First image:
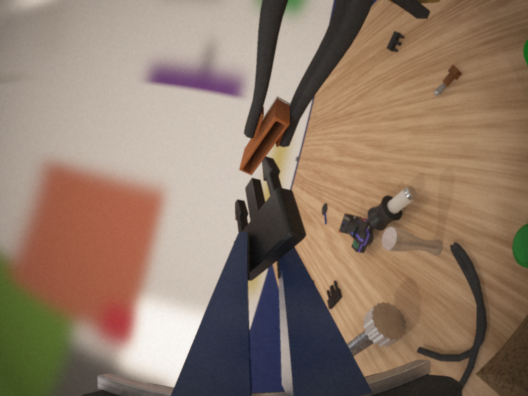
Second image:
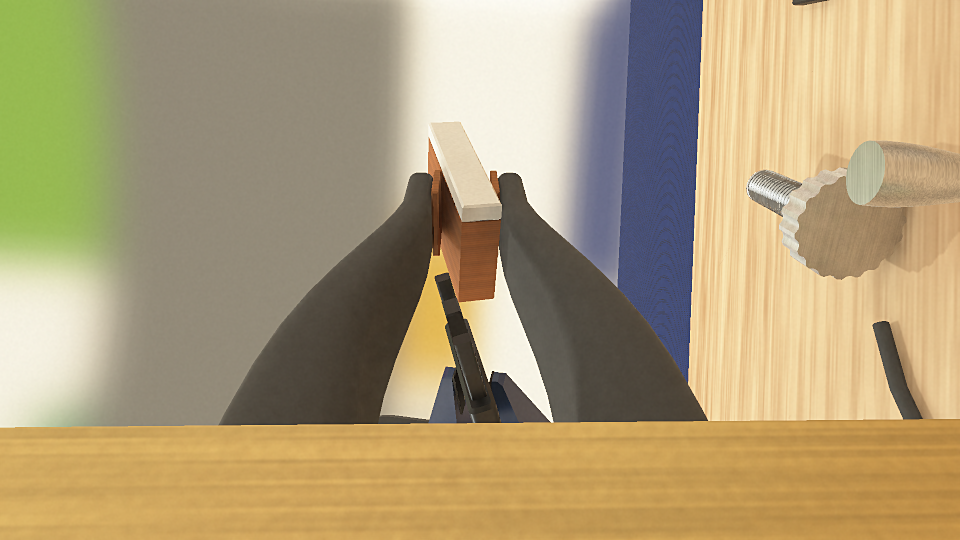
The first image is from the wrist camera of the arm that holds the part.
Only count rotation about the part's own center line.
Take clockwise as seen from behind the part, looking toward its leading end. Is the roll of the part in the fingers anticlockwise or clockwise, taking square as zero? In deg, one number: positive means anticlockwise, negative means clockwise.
-26

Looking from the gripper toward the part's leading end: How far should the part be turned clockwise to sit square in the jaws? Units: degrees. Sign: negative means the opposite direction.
-26

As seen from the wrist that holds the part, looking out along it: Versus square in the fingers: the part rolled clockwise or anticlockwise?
clockwise

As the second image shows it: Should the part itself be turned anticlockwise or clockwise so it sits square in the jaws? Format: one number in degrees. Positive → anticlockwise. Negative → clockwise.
-26

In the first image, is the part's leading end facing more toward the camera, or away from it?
away
